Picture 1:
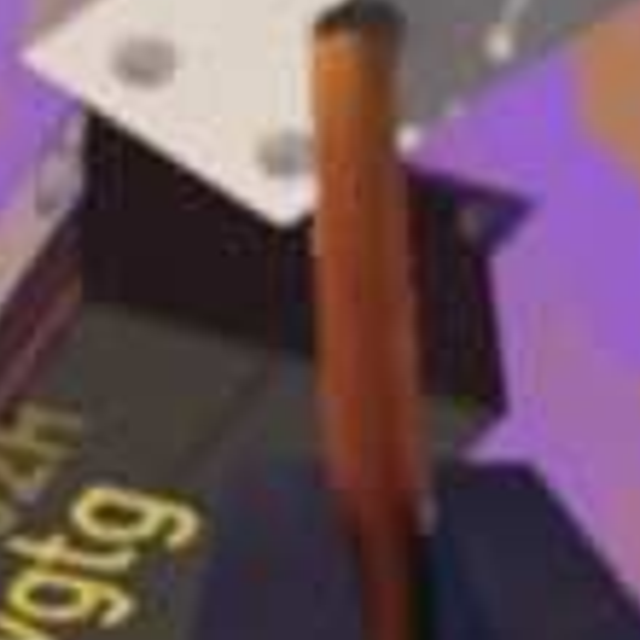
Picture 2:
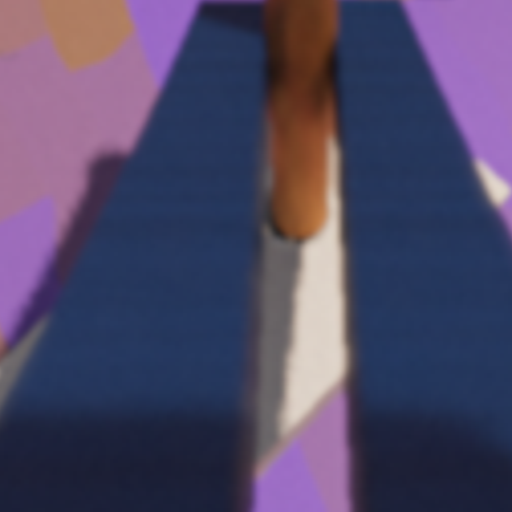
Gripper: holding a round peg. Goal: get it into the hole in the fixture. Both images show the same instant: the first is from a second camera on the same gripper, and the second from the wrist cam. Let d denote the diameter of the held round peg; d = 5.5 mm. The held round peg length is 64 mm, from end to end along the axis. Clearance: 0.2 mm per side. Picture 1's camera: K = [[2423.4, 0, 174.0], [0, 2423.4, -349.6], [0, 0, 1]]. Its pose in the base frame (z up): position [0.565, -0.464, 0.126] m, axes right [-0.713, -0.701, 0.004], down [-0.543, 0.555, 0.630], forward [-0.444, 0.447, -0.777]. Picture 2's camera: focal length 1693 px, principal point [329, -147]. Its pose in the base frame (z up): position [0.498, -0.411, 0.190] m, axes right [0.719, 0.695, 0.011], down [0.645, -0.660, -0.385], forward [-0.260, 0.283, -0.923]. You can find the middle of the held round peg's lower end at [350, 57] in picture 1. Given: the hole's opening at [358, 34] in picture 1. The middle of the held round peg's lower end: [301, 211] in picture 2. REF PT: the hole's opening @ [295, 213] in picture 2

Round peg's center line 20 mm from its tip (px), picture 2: [301, 136]
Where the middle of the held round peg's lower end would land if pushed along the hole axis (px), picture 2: [301, 215]

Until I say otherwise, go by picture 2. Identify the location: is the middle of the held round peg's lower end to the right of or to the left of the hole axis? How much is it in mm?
Right, 1 mm
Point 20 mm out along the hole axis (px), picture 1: [380, 298]
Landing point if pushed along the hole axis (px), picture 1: [348, 32]
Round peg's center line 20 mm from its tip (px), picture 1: [367, 353]
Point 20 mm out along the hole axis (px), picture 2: [293, 170]

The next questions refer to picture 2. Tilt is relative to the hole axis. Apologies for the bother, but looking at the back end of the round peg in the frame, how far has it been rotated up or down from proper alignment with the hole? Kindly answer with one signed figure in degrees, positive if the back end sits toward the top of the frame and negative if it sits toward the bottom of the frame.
+8°

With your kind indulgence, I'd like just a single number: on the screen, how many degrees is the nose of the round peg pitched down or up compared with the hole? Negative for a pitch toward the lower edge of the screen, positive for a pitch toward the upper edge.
-8°
